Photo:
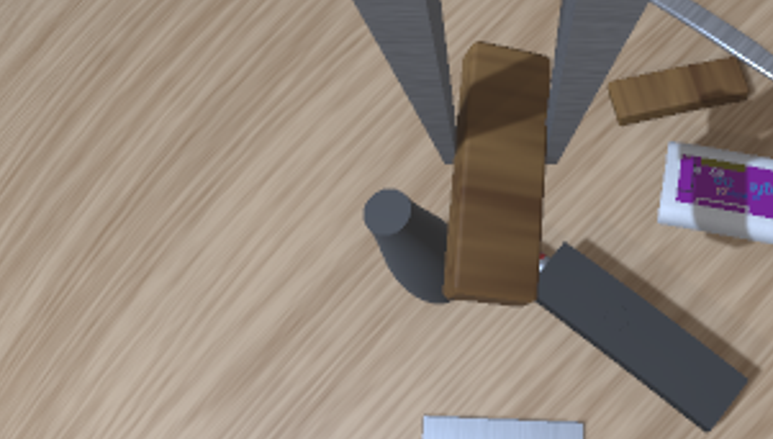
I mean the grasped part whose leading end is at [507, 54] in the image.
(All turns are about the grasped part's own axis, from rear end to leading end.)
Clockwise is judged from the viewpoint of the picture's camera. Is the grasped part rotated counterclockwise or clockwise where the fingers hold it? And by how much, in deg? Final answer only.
clockwise, 18.9°
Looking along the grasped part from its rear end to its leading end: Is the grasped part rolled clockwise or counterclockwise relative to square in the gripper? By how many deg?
clockwise, 18.9°
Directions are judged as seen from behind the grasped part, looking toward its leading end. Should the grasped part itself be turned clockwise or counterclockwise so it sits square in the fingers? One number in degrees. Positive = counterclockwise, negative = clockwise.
+18.9
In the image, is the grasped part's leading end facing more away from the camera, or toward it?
away
